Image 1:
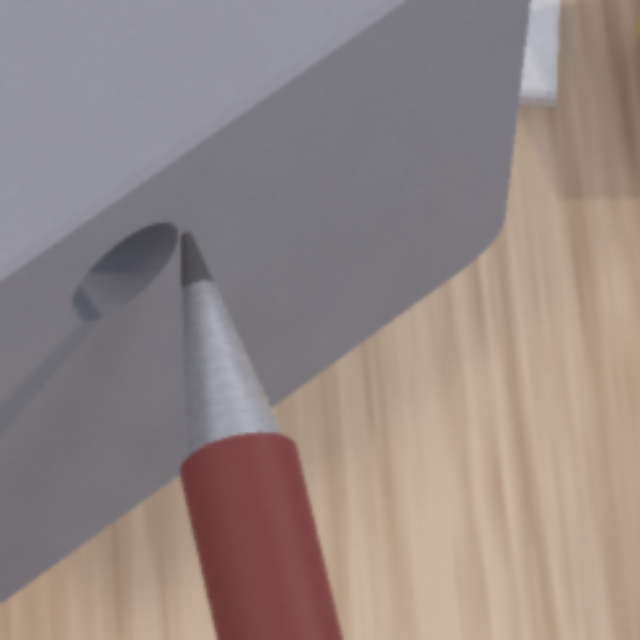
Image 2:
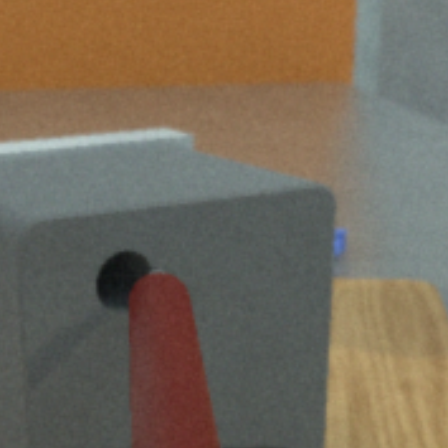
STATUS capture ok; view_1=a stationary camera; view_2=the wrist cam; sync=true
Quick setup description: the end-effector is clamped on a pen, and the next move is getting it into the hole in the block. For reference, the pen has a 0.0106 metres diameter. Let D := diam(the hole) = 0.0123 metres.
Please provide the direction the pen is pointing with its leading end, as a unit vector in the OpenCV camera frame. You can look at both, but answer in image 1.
[-0.21, -0.84, 0.51]
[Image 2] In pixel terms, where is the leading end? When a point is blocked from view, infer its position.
(156, 269)
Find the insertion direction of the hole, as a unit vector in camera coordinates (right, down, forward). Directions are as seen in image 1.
[-0.62, -0.67, 0.40]
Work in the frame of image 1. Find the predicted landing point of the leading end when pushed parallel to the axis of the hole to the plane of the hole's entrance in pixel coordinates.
(176, 224)
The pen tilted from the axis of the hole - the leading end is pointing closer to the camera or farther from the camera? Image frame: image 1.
Farther
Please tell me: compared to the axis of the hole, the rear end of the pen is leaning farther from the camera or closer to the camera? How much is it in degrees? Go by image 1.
9° closer
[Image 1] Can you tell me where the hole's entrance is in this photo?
(124, 272)
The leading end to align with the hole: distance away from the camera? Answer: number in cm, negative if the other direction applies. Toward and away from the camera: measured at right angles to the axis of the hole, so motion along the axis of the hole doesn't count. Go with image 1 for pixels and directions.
0.0
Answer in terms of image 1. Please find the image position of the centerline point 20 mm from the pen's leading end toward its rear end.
(231, 431)
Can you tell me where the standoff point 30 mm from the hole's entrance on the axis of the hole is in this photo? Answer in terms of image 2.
(205, 322)
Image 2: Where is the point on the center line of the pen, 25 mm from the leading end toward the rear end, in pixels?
(159, 305)
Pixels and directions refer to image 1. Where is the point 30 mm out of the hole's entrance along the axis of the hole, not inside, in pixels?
(335, 510)
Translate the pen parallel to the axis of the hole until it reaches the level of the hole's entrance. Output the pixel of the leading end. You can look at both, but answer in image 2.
(152, 268)
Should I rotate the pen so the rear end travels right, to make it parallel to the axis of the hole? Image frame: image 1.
Yes
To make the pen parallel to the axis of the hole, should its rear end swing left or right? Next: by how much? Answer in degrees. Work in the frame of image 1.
25° right
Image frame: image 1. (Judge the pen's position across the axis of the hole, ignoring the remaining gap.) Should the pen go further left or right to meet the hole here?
left
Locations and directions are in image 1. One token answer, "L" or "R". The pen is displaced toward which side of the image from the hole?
R
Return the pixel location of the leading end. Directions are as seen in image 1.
(186, 235)
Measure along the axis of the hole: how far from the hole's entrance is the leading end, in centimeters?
0.1 cm
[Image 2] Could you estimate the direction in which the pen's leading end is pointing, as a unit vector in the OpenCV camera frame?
[0.01, -0.35, 0.94]
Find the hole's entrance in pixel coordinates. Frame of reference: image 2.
(125, 282)
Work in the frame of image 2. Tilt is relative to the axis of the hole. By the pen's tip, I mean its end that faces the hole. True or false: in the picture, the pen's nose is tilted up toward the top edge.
True
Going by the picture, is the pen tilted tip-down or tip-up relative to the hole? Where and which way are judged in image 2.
tip-up
